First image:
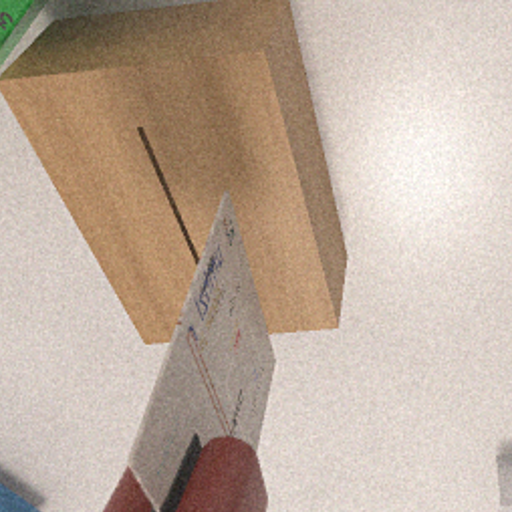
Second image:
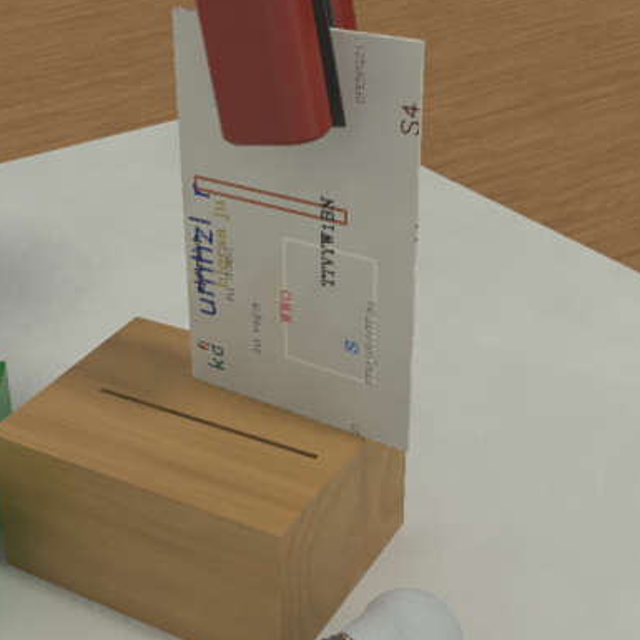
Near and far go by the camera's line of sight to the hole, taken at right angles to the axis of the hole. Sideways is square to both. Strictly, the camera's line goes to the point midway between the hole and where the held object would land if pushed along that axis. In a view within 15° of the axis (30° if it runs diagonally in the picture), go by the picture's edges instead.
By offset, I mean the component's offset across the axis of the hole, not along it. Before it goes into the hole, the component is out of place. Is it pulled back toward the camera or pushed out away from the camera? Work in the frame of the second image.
Pushed out
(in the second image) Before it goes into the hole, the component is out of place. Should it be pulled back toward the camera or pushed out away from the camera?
Pulled back
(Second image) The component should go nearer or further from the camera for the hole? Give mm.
Nearer, 2.8 mm.
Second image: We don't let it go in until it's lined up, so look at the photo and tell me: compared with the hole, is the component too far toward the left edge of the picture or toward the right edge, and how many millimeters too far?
Toward the right edge, 19.7 mm
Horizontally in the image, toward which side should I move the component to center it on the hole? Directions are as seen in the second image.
The left.
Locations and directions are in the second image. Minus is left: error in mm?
19.7 mm
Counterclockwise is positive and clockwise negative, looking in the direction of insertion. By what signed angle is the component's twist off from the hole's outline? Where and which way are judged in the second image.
-4°
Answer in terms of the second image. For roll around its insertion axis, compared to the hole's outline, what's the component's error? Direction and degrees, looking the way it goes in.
Clockwise 4°
